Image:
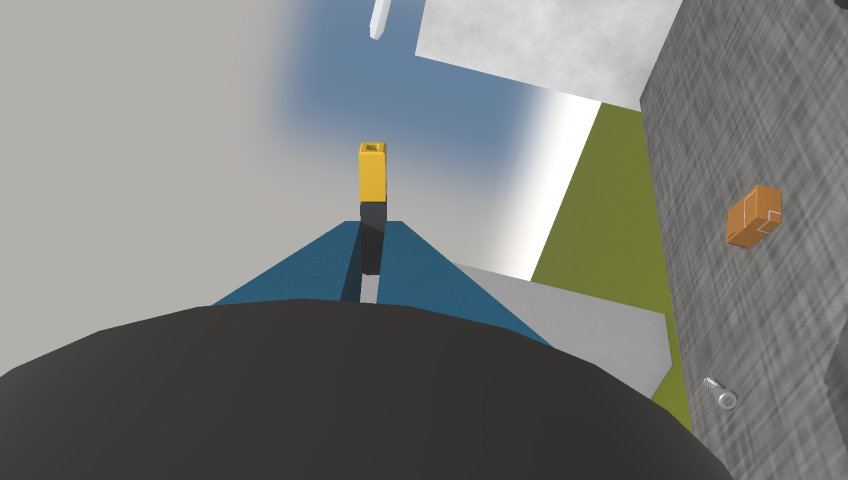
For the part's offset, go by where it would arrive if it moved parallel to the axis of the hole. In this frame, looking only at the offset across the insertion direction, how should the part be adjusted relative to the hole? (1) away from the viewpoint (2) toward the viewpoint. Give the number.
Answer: 1
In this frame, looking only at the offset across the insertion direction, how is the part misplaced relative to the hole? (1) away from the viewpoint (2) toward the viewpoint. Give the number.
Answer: 2
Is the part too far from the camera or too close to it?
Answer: Too close to the camera, by 3.8 mm.
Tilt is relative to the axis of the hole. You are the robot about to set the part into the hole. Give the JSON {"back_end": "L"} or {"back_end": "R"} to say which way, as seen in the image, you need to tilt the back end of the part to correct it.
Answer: {"back_end": "L"}
